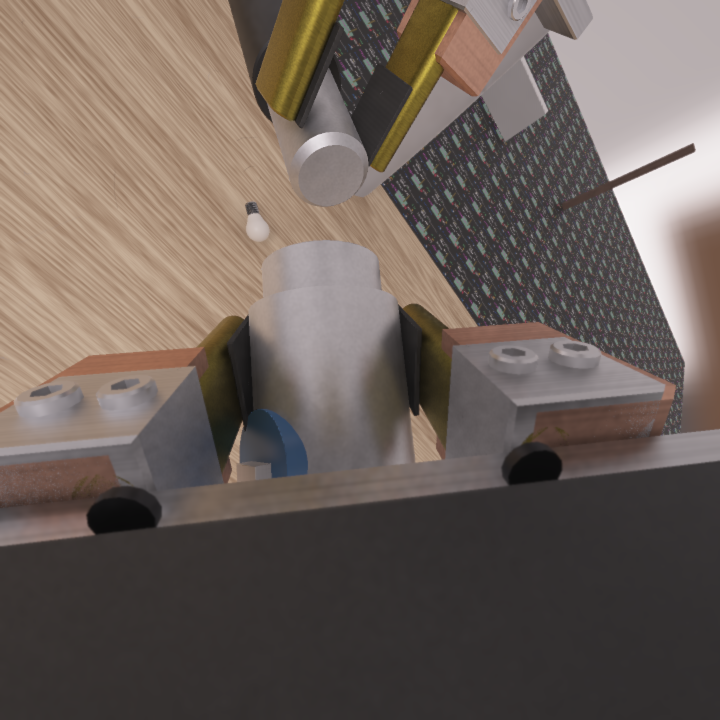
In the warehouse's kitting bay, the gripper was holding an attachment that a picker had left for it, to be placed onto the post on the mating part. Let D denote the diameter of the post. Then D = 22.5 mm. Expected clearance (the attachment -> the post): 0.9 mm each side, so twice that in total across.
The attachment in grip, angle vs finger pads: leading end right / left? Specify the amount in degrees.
0°
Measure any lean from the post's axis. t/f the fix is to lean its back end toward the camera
true
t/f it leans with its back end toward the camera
false
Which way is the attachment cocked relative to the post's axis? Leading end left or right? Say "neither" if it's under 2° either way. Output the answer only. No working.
Right
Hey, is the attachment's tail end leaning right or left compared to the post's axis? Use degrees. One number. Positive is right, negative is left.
-13
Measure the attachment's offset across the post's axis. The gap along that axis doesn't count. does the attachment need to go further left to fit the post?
no
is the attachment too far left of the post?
yes
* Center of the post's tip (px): [331, 178]
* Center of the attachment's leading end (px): [321, 267]
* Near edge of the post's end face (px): [323, 147]
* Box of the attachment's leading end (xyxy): [261, 239, 378, 288]
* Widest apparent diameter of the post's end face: 68 px
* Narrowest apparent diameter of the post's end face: 58 px
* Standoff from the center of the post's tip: 28.6 mm
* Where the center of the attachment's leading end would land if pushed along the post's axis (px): [296, 186]
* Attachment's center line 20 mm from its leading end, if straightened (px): [342, 338]
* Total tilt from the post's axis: 19°
